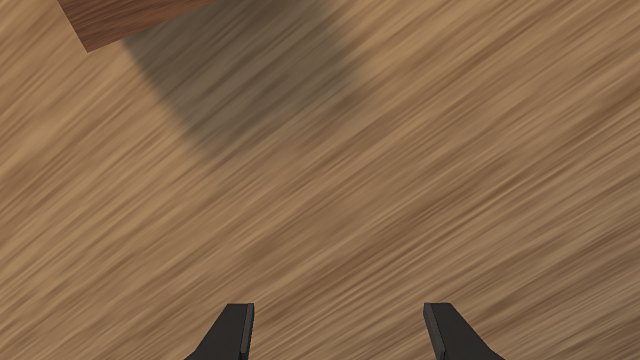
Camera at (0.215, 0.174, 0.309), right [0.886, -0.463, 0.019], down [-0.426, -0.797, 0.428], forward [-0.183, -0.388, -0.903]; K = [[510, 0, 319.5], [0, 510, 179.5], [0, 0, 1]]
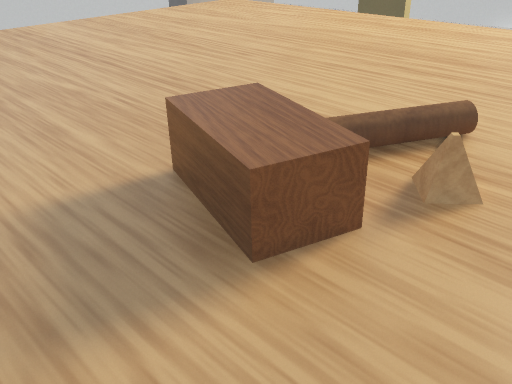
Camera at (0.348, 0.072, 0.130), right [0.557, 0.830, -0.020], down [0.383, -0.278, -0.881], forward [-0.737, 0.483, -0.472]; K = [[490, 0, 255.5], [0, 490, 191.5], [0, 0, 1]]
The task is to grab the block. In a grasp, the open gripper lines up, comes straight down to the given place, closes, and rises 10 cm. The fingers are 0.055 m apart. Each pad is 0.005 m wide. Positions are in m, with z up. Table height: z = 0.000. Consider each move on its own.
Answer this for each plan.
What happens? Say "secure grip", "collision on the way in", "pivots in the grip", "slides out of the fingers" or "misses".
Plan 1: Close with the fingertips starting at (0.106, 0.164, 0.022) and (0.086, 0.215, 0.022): slides out of the fingers
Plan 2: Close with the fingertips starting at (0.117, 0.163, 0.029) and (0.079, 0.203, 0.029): slides out of the fingers
